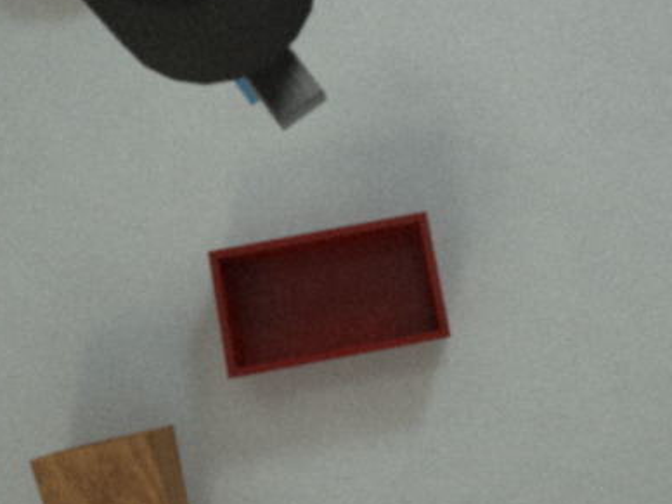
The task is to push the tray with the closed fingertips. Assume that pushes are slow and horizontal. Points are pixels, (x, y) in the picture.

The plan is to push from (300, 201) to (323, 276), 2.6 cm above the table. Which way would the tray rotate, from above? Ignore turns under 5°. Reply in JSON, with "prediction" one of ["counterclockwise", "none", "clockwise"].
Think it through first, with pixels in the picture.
In the picture, it goes mostly down.
The center of mass is at (331, 296).
The push's line passes through the center of mass.
Pushing down, through the center of mass, slides it with almost no turn.
Answer: {"prediction": "none"}
